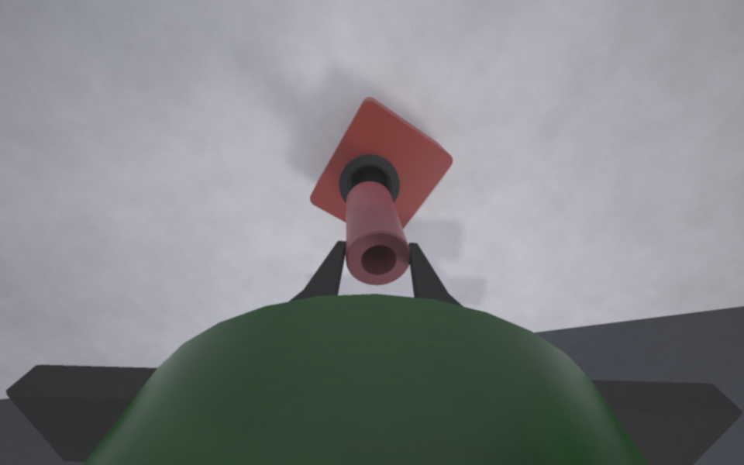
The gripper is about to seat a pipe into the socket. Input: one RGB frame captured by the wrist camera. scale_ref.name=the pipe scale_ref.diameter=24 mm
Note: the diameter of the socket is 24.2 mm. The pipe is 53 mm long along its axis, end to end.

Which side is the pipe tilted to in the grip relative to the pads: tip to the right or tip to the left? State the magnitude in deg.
Left, 6 deg

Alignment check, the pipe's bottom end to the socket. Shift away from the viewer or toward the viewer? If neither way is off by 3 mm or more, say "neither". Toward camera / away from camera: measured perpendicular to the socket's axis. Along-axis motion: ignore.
neither

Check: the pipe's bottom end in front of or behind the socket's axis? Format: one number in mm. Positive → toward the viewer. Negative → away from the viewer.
0

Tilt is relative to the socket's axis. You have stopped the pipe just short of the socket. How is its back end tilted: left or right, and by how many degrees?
Right, 4°

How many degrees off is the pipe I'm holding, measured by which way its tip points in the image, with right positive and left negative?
-4°
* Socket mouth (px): (369, 186)
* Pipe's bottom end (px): (369, 203)
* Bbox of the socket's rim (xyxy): [349, 166, 389, 204]
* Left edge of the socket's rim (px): (349, 186)
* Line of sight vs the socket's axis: 19 deg
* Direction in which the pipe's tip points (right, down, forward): [-0.09, -0.47, 0.88]
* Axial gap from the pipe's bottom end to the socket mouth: 27 mm
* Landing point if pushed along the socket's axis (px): (369, 186)
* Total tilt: 4 deg
